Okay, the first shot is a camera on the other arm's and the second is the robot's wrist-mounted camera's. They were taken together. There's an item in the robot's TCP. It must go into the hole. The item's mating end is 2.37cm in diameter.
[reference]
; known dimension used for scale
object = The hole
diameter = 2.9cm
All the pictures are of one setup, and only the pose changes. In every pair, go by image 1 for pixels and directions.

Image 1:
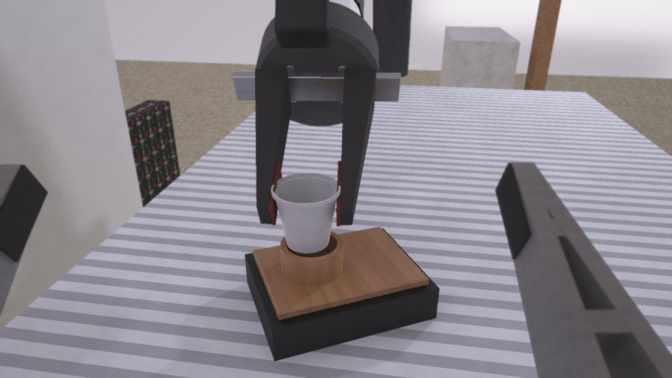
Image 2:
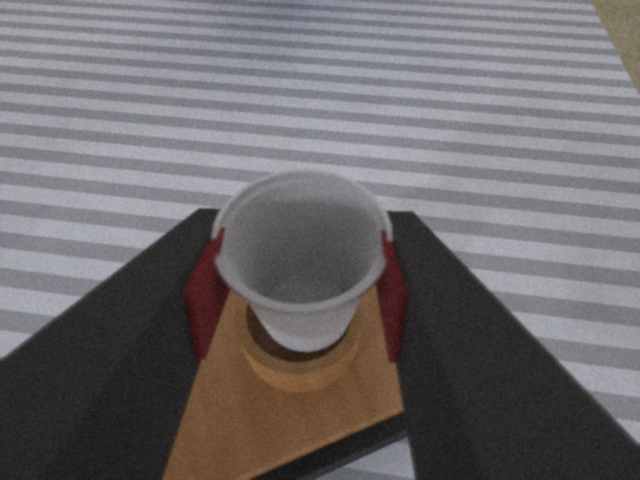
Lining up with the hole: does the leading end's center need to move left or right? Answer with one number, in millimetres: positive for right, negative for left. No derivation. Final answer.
+2.1
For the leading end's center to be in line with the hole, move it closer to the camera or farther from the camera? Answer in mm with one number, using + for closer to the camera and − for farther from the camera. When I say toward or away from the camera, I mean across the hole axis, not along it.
+0.5
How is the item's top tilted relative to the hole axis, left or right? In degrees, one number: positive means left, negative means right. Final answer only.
+1

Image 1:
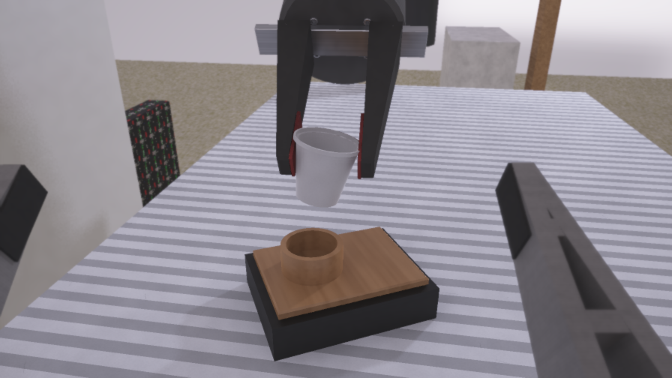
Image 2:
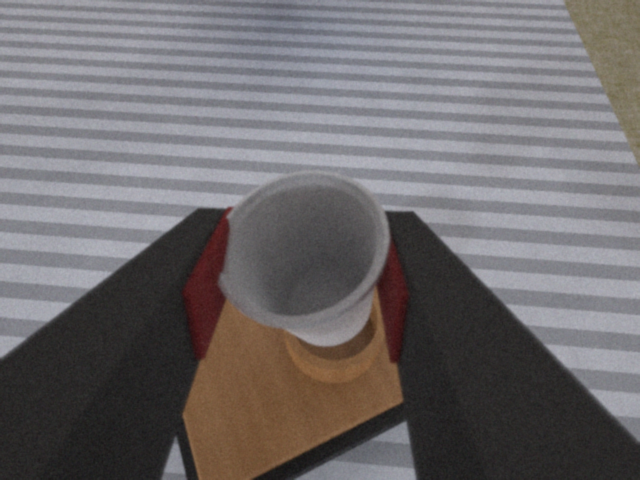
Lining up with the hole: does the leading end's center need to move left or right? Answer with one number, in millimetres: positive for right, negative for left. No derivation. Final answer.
-3.4
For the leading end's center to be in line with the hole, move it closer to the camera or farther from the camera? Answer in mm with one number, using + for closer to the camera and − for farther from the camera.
+6.1
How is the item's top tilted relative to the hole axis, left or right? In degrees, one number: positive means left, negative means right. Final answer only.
-11

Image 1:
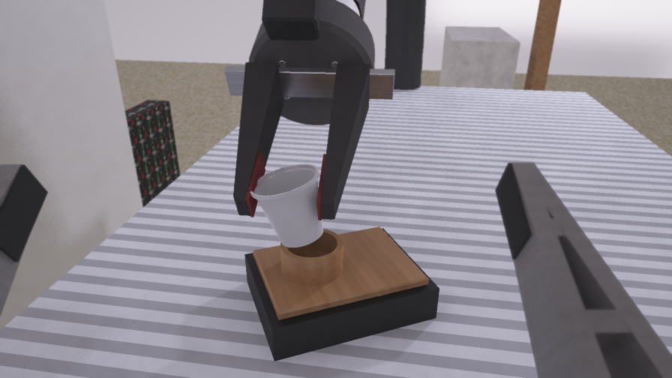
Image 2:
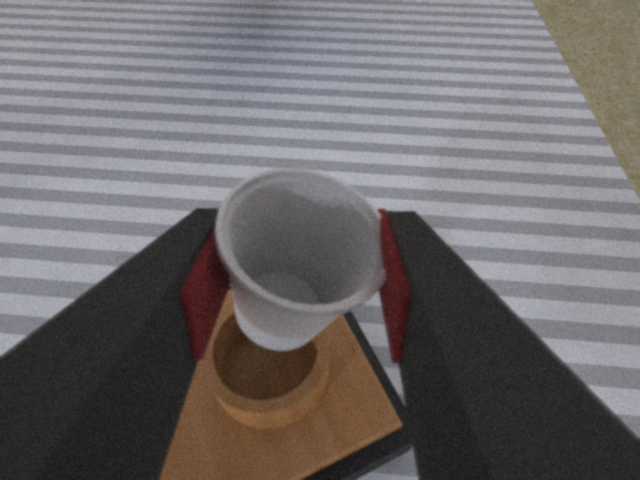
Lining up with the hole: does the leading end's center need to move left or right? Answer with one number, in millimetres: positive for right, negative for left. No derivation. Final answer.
+5.1
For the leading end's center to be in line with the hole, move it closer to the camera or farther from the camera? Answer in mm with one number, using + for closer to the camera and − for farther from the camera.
-6.2
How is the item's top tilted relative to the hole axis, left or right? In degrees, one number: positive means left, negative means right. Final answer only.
+14
